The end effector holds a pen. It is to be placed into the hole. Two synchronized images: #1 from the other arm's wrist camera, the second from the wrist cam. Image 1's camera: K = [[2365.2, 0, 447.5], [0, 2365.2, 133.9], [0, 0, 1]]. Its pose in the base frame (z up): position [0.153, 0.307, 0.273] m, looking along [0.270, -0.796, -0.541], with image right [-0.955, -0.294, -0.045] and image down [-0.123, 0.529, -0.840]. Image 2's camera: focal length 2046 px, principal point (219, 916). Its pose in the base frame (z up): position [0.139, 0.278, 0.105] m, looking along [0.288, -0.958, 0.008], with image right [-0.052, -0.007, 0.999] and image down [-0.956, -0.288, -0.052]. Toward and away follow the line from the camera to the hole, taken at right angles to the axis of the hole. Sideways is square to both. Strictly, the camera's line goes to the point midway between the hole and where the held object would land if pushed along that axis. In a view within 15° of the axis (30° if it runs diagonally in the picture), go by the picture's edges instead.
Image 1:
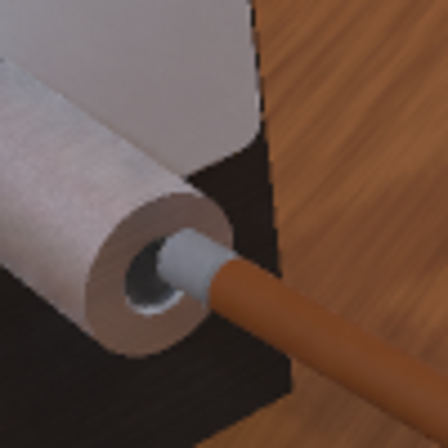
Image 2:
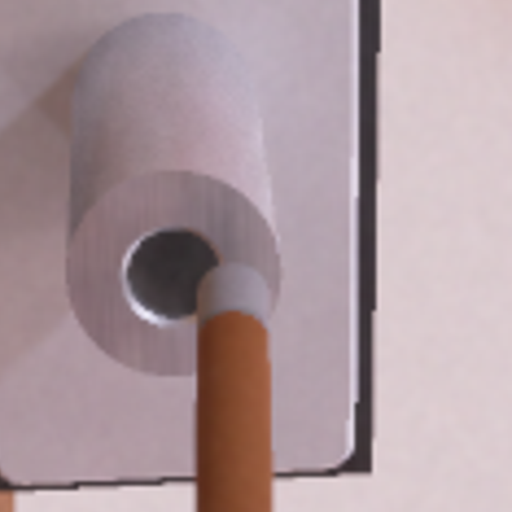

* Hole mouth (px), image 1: (160, 274)
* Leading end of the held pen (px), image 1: (174, 252)
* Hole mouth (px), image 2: (174, 277)
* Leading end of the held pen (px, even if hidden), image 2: (233, 289)
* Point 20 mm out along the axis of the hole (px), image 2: (179, 366)
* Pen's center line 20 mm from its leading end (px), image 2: (233, 407)
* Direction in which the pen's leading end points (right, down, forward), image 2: [0.00, -0.75, 0.66]
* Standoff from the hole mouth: 4 mm
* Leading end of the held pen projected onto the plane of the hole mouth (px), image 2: (231, 270)
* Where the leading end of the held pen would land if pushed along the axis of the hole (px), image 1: (152, 236)
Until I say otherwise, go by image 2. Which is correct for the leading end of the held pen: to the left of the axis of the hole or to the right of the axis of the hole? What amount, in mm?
6 mm right
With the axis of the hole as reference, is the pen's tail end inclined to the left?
Yes
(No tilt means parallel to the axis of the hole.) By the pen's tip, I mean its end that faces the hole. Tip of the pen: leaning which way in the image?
Right
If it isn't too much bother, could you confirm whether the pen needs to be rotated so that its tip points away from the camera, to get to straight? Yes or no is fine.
Yes
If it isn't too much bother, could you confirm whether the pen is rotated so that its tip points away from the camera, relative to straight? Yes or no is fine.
No
